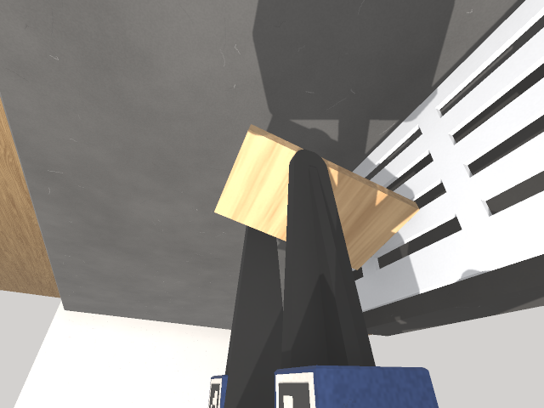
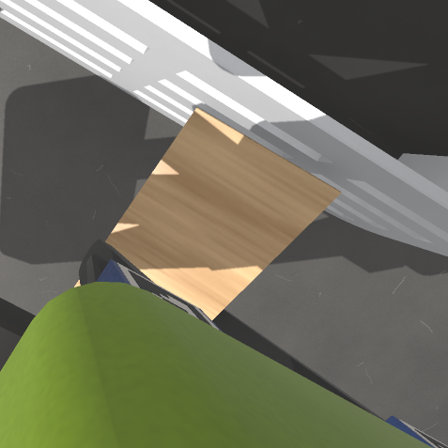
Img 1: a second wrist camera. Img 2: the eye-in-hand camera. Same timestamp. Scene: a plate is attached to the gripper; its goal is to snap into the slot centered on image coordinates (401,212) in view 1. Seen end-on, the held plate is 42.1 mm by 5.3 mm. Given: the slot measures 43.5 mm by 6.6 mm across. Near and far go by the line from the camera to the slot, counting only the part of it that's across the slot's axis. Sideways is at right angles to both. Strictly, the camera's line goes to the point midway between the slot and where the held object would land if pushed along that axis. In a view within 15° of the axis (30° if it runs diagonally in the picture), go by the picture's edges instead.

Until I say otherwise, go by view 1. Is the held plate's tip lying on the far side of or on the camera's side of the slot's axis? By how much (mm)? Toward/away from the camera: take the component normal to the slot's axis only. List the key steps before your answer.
View 1: tip at (384, 239), slot at (401, 212)
View 2: tip at (266, 147), slot at (226, 120)
Let g be the gap along the axis, d the offset away from view 1's camera, and s the offset downward in view 1
s ≈ 13.1 mm
In view 1 it looks 3.1 mm out along the axis: 0.74 g + 0.67 d - 0.05 s = 3.1
In view 2 it looks 1.6 mm out along the axis: 0.98 g + 0.17 d - 0.1 s = 1.6
Solving: g = 2.5 mm, d = 2.9 mm
Answer: far side, 2.9 mm
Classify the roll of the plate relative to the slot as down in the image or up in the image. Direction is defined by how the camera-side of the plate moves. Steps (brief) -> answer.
Across its tip, its midline runs from (356, 266) to (418, 206)
Matched to the slot, that would run from (356, 256) to (421, 216)
So it's rolled about 16° up in the image
Answer: up
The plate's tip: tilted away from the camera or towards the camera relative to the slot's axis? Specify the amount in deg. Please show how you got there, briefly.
If it were straight, the plate would be seen about 49° from end-on
It's seen about 57° from end-on
Its back end leans 57 - 49 = 8° away from the camera, so its tip points towards the camera
Answer: towards, 8°
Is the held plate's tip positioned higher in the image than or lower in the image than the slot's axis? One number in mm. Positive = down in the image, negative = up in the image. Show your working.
Tip at (384, 239), slot at (401, 212)
Gap along the axis ≈ 2.5 mm
Pushed straight in, it lands at (388, 240)
Its miss has a component of 29.4 px down in the image
Scale that way ≈ 2.24 px/mm
Offset = 29.4 / 2.24 = 13.1 mm
Answer: 13.1
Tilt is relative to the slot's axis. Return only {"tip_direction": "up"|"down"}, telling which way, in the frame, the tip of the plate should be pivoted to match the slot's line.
{"tip_direction": "up"}
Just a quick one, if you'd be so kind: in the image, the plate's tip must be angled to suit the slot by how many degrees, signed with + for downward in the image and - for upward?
-9°
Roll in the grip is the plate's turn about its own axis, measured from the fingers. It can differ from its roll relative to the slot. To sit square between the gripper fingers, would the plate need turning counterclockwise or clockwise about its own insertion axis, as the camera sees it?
Clockwise
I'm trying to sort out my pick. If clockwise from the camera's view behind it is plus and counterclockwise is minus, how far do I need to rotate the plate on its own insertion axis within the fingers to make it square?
16°
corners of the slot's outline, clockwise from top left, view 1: (367, 228), (440, 178), (446, 192), (370, 239)
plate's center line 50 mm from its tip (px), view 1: (284, 195)
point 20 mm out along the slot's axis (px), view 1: (363, 202)
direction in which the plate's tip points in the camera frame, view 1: [0.91, 0.39, 0.17]
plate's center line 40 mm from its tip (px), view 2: (171, 262)
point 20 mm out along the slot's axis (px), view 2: (183, 184)
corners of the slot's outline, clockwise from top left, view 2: (157, 81), (164, 78), (295, 158), (281, 156)
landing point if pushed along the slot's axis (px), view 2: (272, 138)
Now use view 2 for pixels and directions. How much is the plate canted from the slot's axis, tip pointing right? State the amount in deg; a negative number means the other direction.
4
